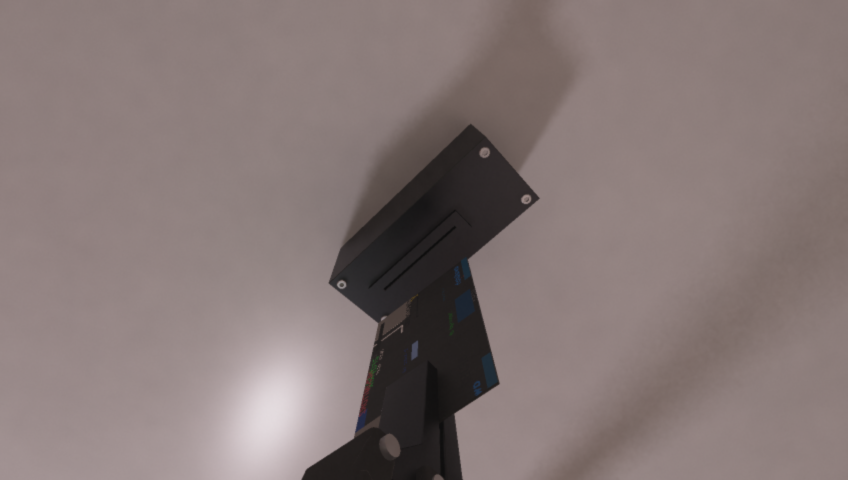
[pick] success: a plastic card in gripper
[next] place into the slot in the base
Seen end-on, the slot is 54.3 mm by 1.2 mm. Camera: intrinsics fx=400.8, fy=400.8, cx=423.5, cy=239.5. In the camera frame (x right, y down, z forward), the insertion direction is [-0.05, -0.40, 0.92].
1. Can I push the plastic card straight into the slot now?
No. Swing the plastic card's tail end 3° to the right and 4° further from the camera, pivoting on its tip. Turn it 4° anticlockwise, as seen from its tail end. Then guide it straight in.
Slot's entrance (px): (418, 259)
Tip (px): (421, 291)
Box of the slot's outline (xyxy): [385, 227, 454, 289]
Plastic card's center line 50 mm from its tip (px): (420, 355)
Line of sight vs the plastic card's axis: 27°
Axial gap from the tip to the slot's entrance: 34.2 mm
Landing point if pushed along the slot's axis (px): (419, 259)
